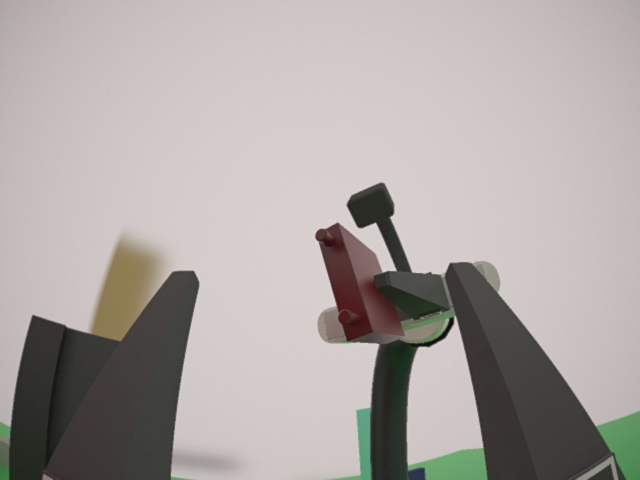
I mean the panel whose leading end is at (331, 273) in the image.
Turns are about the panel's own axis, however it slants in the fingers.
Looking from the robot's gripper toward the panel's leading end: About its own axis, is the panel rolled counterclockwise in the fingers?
No
